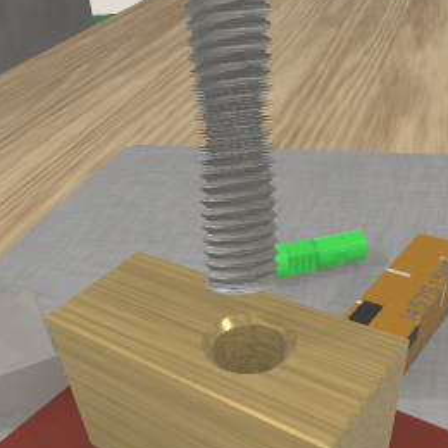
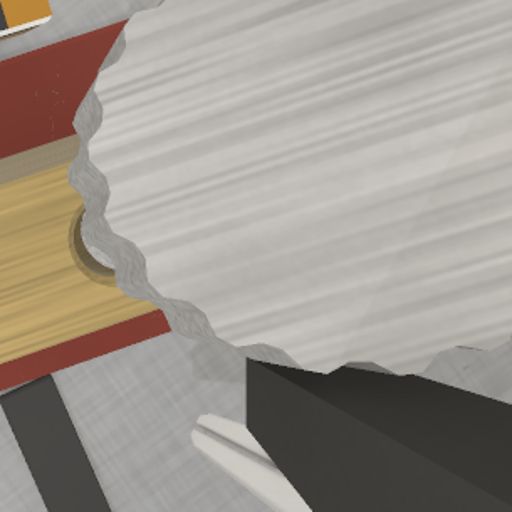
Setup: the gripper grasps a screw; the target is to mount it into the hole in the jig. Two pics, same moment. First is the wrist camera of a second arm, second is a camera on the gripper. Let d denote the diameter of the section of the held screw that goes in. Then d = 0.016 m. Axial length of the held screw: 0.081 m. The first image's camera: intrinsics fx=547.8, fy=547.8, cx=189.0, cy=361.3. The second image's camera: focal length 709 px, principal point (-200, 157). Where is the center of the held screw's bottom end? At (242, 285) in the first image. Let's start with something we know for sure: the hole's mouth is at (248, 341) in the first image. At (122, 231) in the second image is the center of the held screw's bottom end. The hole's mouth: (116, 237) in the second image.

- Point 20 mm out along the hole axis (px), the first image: (244, 264)
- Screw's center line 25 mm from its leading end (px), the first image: (235, 162)
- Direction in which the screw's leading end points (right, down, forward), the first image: [0.09, 0.92, 0.39]
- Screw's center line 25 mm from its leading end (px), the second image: (156, 216)
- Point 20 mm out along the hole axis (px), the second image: (170, 250)
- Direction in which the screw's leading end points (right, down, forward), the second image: [0.22, 0.19, 0.96]
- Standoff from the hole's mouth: 11.5 mm
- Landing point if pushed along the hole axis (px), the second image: (95, 225)
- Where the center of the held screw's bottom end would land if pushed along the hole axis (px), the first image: (245, 327)
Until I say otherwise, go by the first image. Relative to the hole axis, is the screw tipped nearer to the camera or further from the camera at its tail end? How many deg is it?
19° further
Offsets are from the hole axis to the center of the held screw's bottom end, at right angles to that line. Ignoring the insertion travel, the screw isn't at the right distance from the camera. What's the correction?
Bring it closer to the camera.
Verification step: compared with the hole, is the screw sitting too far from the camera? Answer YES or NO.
YES
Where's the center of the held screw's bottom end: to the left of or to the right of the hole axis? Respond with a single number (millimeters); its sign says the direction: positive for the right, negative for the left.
-0.6
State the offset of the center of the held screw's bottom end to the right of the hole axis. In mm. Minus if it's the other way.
-0.6
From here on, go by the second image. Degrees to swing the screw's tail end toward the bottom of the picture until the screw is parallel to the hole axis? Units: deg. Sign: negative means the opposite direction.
8
